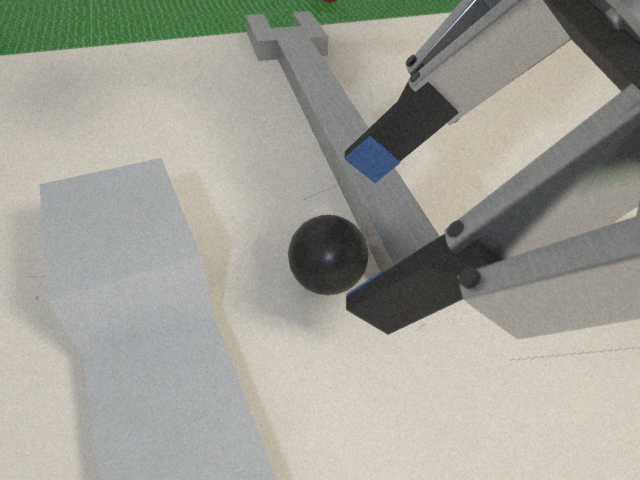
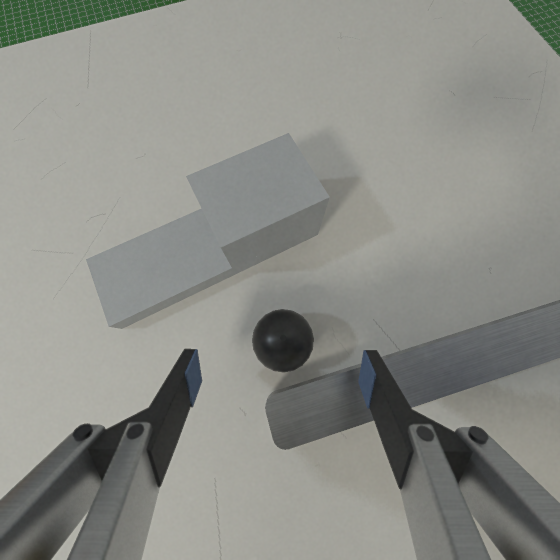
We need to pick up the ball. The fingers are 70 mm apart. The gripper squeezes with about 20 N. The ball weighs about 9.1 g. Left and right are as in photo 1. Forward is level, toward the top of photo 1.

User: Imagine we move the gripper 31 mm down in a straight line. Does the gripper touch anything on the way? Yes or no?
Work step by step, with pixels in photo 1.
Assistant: Path of the gripper's tip: (363, 229) to (355, 284)
Height above the table: 31 mm to 0 mm
After 12 mm, a finger hits the wrench at (372, 202).
Answer: Yes
